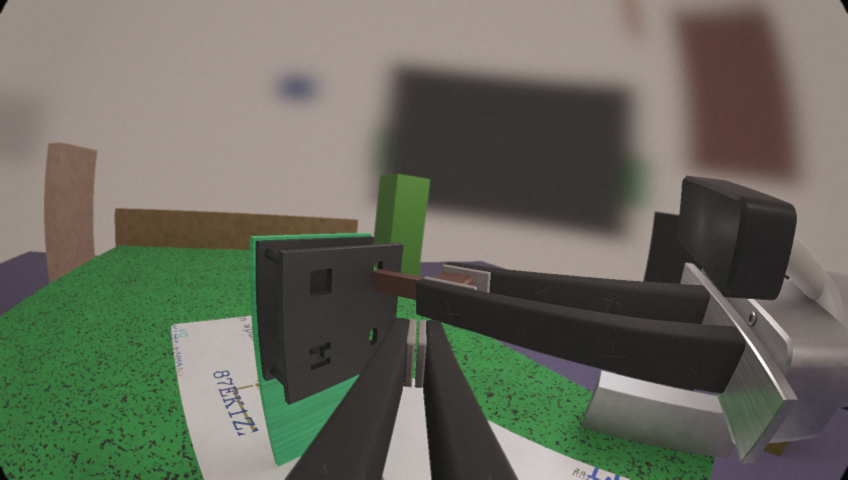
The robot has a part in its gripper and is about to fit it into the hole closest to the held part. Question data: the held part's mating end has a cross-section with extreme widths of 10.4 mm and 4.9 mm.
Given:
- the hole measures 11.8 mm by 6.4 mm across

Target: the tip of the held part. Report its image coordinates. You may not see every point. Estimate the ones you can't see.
x=375, y=279

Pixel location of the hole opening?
x=378, y=273

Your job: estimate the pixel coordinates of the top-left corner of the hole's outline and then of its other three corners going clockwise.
x=375, y=262, x=383, y=261, x=381, y=282, x=373, y=284

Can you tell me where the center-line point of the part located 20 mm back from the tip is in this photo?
x=406, y=286

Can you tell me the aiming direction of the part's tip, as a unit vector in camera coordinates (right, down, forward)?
[-0.85, -0.08, 0.52]

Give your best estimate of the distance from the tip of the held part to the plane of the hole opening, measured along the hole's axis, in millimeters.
1.7 mm

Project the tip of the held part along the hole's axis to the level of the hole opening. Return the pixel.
x=372, y=278

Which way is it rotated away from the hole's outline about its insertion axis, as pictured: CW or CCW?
CCW

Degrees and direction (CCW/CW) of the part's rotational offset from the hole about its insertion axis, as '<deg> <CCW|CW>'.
10 CCW

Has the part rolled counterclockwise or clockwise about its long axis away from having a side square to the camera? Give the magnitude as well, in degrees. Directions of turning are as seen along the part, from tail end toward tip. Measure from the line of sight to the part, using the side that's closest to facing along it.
counterclockwise, 26°

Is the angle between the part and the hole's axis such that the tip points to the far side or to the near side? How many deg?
near side, 1°

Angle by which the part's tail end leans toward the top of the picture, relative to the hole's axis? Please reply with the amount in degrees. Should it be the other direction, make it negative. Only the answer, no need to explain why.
6
